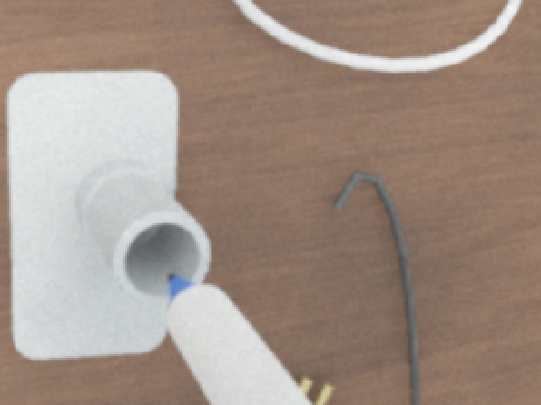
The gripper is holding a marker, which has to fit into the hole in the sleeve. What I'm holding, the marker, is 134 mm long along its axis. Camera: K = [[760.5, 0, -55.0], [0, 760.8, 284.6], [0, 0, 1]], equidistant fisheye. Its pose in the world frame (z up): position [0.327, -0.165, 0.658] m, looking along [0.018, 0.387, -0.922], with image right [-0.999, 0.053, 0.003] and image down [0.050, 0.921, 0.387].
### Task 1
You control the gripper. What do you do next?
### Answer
Shift the marker 2 mm up in the image. Then push it straight in.

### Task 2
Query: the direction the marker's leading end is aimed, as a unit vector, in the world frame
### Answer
[0.00, 0.00, -1.00]

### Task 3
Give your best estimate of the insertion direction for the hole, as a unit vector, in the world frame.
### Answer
[0.00, 0.00, -1.00]

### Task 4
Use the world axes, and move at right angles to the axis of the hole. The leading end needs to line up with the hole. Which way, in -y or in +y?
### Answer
-y
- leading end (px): [170, 276]
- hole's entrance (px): [162, 260]
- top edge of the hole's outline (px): [166, 222]
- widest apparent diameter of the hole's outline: 79 px
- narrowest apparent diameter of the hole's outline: 71 px
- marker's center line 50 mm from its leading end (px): [228, 359]
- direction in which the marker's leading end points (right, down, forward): [0.00, -0.38, 0.92]
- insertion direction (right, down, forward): [0.00, -0.39, 0.92]
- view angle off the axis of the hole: 26°
